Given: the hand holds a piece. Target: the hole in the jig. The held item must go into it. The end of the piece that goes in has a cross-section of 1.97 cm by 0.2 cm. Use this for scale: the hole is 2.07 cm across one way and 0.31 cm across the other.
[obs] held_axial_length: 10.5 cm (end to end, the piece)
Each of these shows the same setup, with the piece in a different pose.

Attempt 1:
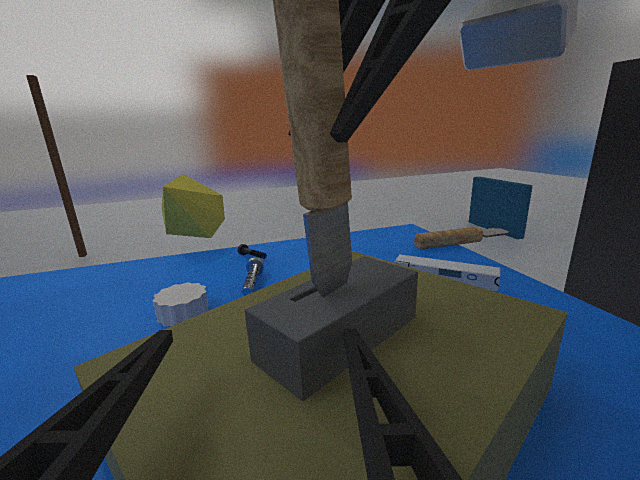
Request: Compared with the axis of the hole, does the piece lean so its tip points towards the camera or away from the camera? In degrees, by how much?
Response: 4° away
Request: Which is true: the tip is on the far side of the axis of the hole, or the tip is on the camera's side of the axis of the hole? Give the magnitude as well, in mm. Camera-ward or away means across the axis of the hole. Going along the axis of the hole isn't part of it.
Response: 1.9 mm to the camera's side
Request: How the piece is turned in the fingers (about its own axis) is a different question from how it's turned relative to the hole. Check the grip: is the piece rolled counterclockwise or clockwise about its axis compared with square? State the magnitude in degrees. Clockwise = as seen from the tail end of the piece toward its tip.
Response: 0°
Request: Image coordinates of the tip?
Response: x=334, y=289
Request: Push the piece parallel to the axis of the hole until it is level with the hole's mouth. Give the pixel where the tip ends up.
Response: x=334, y=291

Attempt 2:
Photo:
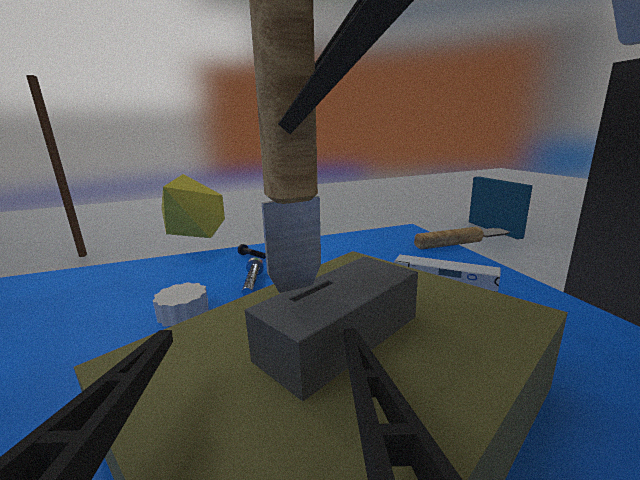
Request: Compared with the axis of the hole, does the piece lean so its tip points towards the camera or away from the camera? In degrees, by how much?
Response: 1° away
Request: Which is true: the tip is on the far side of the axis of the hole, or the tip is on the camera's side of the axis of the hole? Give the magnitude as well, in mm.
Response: 5.7 mm to the camera's side
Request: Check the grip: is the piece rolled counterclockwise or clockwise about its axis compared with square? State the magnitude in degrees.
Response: 18° counterclockwise
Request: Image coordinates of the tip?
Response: x=295, y=288
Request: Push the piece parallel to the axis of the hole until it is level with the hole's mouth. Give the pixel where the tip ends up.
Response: x=296, y=298

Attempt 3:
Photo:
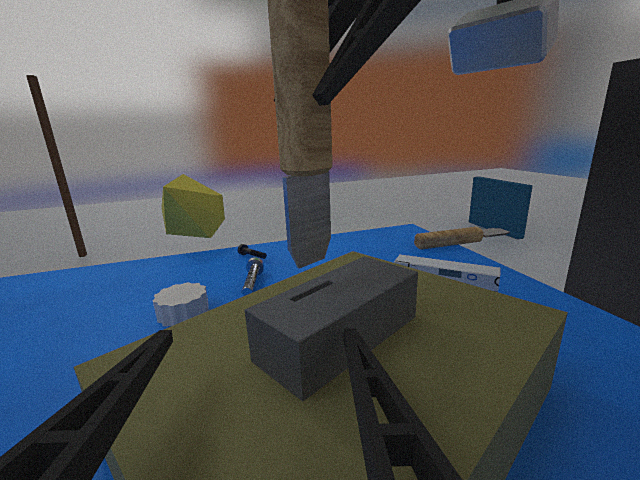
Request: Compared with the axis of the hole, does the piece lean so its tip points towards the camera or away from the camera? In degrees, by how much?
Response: 0°
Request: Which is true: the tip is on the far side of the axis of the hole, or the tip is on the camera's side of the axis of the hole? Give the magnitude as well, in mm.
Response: 0.0 mm
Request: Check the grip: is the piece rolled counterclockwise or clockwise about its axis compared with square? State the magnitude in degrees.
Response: 0°
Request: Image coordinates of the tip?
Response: x=311, y=263
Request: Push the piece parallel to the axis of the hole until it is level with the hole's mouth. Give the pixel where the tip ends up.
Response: x=312, y=290

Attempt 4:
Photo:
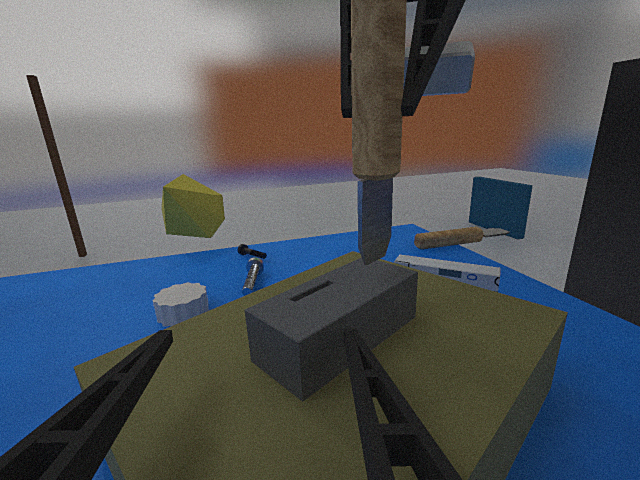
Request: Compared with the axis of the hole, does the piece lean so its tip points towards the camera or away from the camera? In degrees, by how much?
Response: 0°
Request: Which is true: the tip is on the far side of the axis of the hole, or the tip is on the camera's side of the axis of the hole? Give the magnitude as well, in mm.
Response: 10.8 mm to the far side
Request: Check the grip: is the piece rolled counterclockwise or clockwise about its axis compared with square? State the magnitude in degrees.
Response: 25° clockwise
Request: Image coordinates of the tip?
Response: x=375, y=260
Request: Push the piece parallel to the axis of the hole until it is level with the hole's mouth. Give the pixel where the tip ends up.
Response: x=374, y=277

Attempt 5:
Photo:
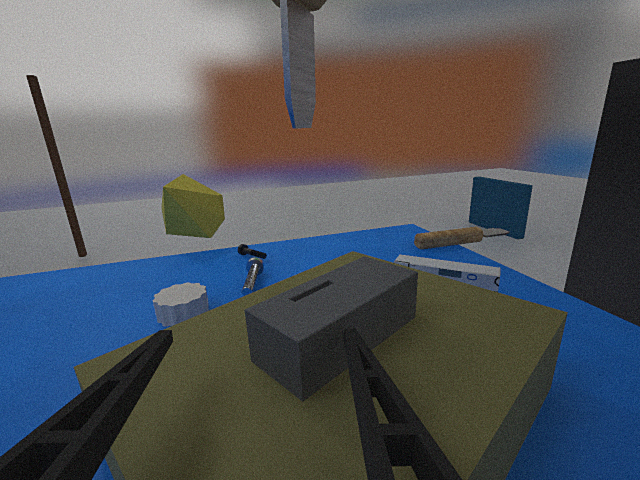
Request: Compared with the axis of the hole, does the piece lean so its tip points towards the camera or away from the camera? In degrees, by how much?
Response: 1° away
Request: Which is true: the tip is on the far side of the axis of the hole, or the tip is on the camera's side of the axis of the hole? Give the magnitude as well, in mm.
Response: 3.0 mm to the camera's side
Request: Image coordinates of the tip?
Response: x=302, y=128
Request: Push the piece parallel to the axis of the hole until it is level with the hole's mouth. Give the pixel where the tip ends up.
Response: x=311, y=293
